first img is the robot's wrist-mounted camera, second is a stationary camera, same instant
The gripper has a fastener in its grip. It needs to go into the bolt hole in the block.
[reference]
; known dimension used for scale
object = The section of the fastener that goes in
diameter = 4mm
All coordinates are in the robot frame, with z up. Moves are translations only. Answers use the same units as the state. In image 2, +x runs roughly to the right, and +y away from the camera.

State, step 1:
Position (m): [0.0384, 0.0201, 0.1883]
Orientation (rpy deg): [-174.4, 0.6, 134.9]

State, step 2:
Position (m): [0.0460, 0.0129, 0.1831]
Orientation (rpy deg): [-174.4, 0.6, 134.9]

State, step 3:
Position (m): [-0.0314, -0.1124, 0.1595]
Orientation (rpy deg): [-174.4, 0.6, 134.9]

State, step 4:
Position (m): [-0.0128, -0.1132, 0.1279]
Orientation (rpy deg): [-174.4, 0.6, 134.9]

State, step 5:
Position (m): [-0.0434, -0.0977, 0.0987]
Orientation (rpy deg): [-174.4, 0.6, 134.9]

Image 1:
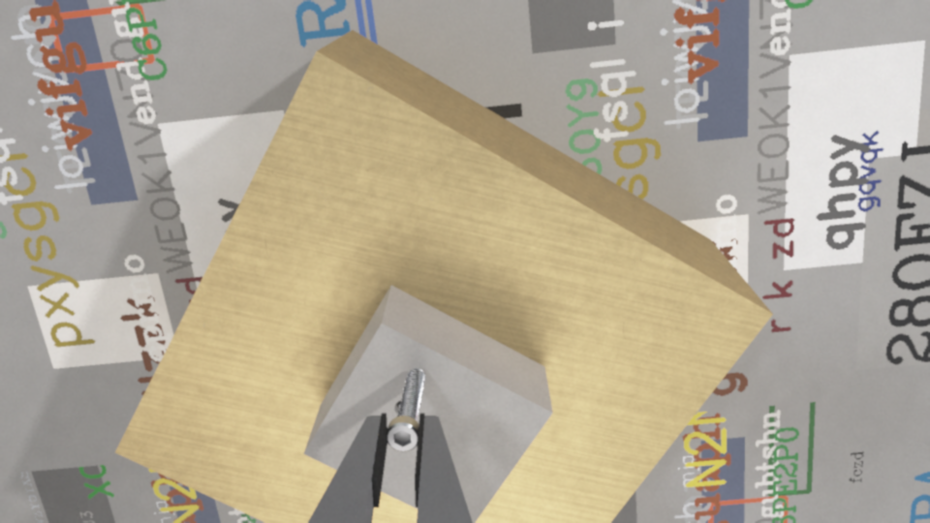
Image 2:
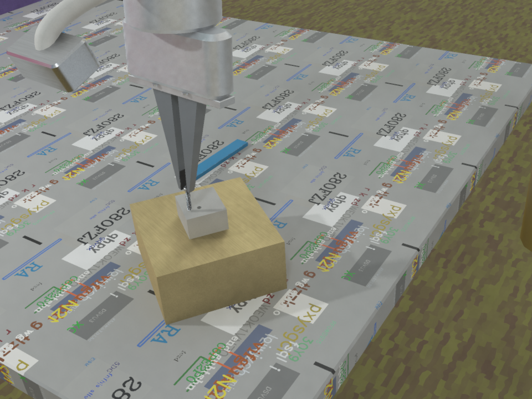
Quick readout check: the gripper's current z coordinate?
0.0987

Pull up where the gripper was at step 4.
[-0.0128, -0.1132, 0.1279]
